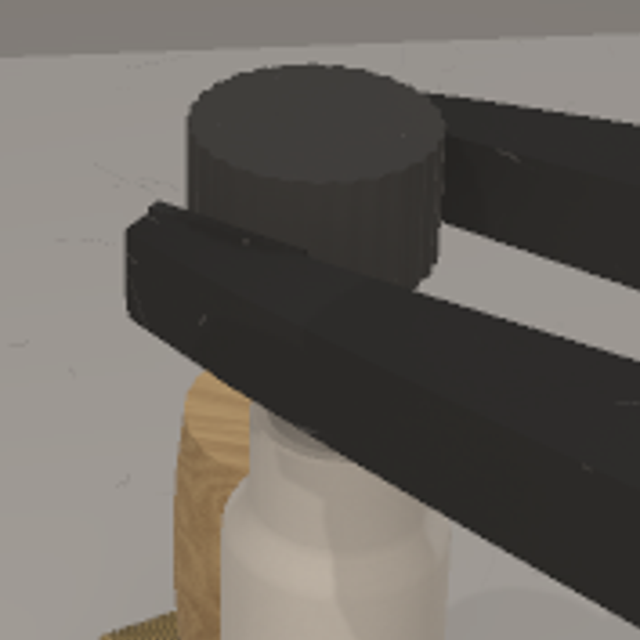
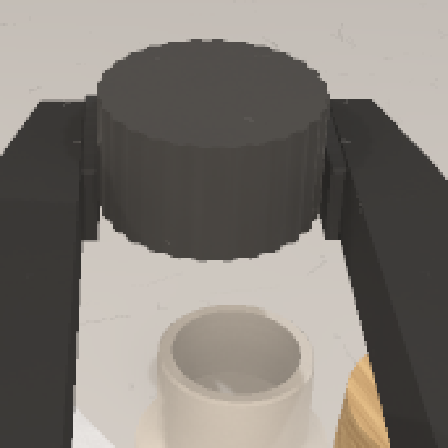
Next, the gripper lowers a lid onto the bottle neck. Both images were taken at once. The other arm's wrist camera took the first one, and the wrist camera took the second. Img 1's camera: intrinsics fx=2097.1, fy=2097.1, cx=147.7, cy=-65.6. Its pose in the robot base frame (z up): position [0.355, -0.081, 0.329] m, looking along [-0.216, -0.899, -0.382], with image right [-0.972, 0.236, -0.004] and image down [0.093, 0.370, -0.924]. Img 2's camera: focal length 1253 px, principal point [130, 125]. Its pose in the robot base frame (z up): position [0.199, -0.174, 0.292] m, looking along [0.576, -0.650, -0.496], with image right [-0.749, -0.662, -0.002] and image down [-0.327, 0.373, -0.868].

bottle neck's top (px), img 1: [340, 408]
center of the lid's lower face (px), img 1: [312, 244]
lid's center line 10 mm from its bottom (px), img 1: [314, 170]
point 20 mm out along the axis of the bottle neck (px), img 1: [345, 270]
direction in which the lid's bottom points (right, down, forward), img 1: [0.00, 0.92, 0.38]
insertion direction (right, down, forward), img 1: [0.00, 0.92, 0.38]
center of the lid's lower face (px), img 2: [208, 196]
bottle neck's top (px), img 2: [236, 350]
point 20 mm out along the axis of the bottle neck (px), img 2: [241, 236]
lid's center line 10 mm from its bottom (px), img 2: [211, 133]
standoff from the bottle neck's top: 25 mm
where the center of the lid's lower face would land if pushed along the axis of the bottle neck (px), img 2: [204, 341]
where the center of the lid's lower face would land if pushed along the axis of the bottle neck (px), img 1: [306, 420]
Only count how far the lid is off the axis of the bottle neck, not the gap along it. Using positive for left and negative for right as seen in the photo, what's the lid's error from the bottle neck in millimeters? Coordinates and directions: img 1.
+4 mm
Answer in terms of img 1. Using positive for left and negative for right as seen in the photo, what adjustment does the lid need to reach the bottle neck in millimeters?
-4 mm
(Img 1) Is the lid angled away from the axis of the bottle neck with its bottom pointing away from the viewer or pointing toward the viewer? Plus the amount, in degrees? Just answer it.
0 degrees
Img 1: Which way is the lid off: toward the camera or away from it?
Toward the camera, 3 mm.
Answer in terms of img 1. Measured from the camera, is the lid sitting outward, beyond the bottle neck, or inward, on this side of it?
Inward
